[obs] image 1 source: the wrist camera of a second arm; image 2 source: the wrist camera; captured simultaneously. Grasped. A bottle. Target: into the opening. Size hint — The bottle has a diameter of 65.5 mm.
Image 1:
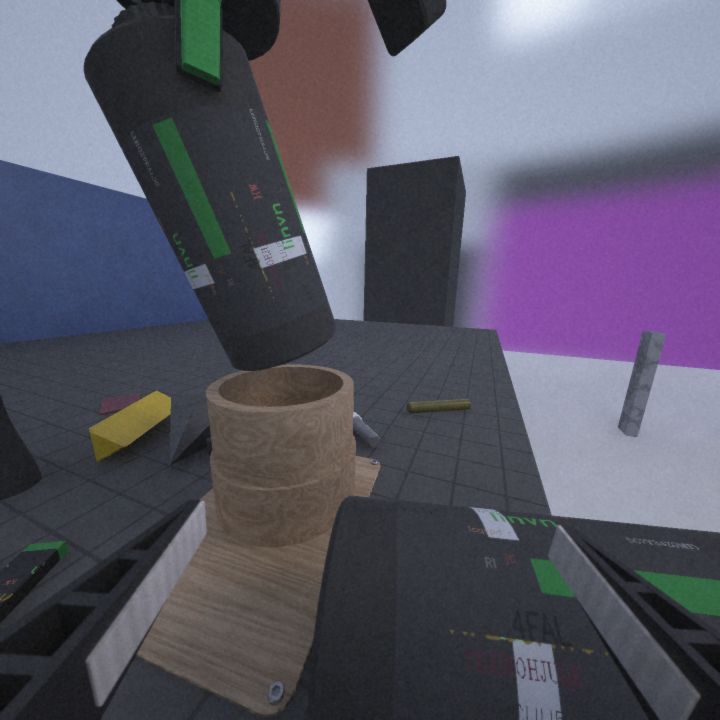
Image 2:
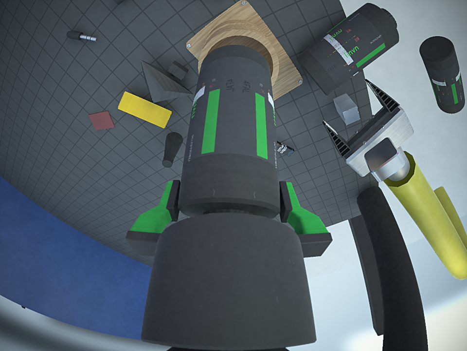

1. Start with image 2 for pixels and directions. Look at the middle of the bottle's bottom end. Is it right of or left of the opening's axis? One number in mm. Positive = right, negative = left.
-3.7
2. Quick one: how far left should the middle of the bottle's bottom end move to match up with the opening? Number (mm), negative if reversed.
-3.7
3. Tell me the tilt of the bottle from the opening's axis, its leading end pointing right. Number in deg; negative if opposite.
3.3
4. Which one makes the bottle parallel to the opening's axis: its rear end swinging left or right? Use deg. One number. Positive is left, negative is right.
-3.3
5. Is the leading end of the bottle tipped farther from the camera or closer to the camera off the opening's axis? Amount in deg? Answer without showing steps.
closer, 19.3°
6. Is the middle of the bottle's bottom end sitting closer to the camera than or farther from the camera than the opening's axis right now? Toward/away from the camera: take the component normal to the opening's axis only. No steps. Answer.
closer
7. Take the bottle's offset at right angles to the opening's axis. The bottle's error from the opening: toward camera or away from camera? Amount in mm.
Toward camera, 4.5 mm.
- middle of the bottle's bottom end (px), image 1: x=286, y=345
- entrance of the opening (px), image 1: x=284, y=382
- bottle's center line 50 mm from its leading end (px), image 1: x=252, y=263
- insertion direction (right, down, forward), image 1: [-0.02, 0.97, 0.25]
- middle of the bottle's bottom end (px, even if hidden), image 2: x=235, y=71
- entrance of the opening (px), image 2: x=238, y=68
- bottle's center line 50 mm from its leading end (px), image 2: x=233, y=111
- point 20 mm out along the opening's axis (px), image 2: x=239, y=75
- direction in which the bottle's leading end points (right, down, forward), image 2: [0.03, -0.92, 0.38]
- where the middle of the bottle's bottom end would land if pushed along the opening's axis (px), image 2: x=234, y=64
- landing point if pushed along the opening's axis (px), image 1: x=288, y=380
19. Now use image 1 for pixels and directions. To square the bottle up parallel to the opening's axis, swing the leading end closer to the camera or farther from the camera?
closer
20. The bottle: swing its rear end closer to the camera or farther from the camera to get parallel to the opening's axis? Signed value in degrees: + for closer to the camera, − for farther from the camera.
-4.9
